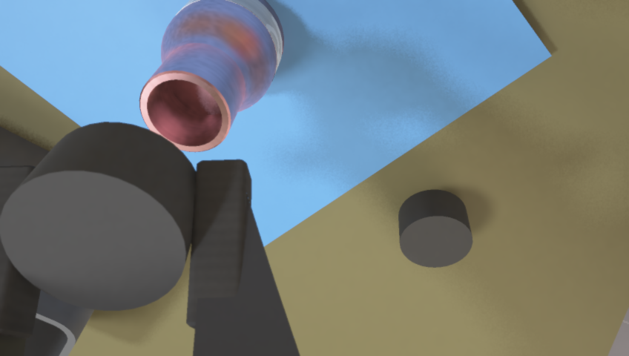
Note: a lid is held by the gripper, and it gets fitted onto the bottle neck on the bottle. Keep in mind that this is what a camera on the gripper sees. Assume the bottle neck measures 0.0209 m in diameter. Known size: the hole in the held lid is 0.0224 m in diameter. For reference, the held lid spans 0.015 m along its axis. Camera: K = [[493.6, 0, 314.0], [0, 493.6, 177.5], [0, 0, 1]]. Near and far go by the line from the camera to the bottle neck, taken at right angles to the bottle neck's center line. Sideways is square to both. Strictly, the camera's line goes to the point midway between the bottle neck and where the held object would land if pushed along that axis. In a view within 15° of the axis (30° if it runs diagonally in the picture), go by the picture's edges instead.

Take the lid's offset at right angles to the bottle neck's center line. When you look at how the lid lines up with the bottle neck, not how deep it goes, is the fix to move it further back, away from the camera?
Yes

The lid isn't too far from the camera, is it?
No, it isn't.

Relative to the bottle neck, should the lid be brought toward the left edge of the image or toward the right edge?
It should be brought toward the right edge.

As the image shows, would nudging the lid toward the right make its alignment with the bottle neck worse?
No

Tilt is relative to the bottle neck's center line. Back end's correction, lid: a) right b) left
b

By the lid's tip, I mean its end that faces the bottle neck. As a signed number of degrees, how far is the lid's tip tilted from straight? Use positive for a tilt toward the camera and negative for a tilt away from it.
-9°

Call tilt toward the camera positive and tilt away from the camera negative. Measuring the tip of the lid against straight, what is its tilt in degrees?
-9°

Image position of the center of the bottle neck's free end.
[184, 114]

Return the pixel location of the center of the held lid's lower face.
[126, 189]

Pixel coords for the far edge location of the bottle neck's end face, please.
[165, 143]

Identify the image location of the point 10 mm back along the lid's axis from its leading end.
[107, 225]

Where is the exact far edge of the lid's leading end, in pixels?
[95, 238]

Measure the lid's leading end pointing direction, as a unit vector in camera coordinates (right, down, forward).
[-0.03, -0.53, 0.85]

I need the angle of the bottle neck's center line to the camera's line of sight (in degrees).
36

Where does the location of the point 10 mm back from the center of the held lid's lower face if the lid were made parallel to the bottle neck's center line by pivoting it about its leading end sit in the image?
[100, 229]
